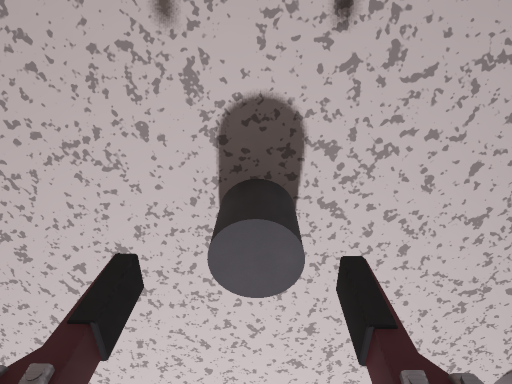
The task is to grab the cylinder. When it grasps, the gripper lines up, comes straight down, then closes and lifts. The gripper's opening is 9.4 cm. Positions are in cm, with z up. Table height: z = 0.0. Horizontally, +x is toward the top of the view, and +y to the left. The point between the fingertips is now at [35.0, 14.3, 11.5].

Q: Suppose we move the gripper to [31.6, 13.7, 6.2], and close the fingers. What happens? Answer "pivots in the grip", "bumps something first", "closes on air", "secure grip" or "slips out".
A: secure grip

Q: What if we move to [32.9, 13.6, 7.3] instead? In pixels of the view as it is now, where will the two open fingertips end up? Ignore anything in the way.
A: [181, 253] and [329, 255]

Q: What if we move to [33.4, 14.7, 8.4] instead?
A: [158, 257] and [315, 259]

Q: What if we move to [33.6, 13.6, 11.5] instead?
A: [160, 294] and [348, 296]
